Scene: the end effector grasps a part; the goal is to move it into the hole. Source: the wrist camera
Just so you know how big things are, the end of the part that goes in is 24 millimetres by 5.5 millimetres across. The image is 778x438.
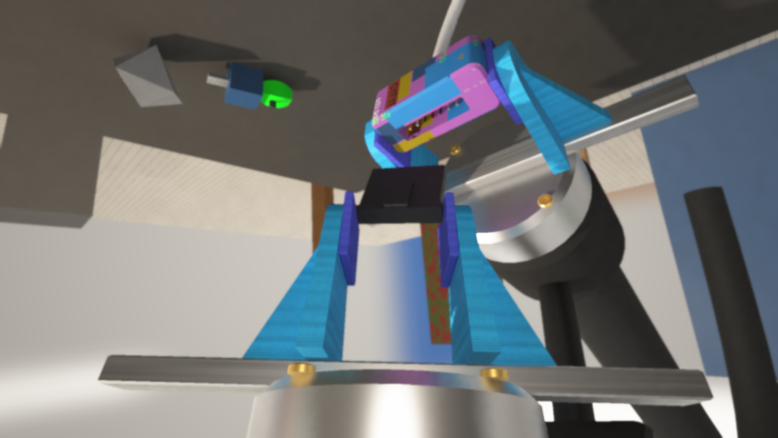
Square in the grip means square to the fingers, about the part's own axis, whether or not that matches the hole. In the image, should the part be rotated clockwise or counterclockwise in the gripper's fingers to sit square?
clockwise
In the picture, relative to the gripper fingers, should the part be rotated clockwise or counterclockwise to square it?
It should be rotated clockwise.
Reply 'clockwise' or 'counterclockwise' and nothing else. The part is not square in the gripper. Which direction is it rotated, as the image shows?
counterclockwise
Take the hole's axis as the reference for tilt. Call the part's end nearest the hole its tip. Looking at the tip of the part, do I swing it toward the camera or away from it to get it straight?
Toward
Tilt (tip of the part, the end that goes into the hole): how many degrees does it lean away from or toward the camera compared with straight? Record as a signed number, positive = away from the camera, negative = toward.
11°
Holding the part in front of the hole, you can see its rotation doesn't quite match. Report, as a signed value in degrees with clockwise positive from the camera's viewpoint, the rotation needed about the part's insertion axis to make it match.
-25 degrees
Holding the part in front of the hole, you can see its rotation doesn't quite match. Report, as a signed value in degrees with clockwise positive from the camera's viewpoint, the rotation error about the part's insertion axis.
+25 degrees
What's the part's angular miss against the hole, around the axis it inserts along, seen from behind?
25 degrees clockwise
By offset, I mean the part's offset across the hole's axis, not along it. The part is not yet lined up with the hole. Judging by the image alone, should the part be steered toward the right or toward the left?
Toward the right
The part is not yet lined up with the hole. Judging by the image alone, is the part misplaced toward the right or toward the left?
Toward the left
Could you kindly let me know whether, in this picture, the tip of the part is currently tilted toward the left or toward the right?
The tip is tilted toward the right.
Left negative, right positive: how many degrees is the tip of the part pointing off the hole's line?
5°
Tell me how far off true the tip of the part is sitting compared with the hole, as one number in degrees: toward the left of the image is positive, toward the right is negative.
-5°
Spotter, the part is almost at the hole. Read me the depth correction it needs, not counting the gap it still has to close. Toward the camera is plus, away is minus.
+11 mm
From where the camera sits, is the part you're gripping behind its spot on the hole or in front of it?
Behind
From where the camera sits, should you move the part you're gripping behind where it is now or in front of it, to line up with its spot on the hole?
In front
